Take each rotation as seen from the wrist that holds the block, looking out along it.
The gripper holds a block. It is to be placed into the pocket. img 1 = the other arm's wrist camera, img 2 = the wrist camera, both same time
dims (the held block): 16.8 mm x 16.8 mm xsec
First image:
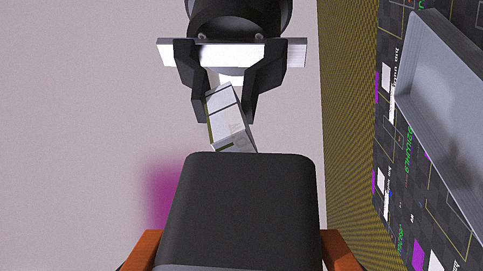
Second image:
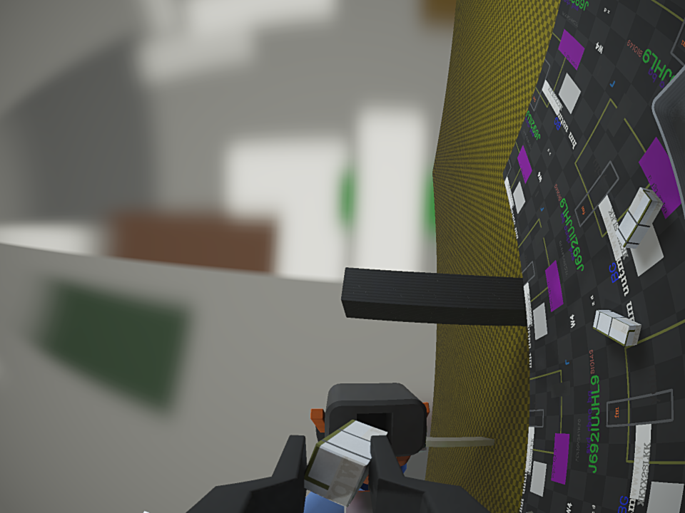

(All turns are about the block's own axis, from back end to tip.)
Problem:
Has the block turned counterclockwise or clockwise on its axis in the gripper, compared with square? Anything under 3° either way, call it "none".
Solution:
Clockwise
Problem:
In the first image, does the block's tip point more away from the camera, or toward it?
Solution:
Toward
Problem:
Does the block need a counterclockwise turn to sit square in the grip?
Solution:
Yes
